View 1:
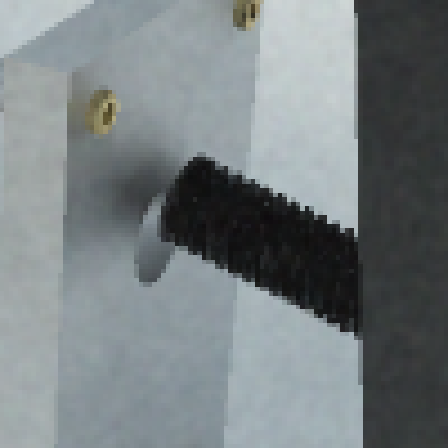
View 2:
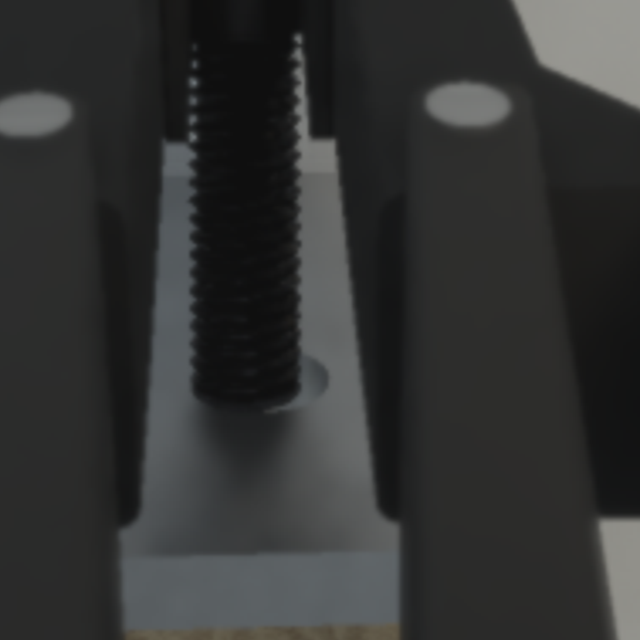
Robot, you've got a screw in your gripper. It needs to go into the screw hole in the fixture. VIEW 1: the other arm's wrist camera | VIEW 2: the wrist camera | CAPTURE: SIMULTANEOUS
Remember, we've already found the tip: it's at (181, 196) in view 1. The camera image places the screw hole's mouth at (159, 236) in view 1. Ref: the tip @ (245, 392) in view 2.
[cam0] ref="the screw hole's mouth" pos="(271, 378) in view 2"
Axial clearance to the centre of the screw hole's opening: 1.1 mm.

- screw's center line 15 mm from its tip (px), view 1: (308, 260)
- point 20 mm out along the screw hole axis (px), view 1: (338, 288)
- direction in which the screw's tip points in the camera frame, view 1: [-0.86, -0.46, 0.22]
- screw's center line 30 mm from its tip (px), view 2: (244, 54)
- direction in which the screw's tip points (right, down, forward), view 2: [0.01, 1.00, 0.08]
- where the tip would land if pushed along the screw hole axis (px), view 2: (246, 403)
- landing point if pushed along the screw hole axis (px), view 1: (171, 193)

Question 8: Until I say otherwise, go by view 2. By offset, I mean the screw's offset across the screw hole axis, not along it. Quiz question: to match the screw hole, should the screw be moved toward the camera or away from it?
Away from it

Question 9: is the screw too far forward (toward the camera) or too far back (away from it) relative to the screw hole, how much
too far forward, 3.9 mm

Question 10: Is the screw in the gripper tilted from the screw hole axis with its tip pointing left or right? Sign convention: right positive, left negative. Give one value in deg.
-1

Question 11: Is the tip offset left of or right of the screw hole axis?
left

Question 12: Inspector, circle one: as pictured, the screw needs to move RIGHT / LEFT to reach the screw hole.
Right

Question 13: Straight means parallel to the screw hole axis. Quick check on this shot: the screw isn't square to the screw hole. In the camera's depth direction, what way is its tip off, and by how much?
Toward the camera, 12°
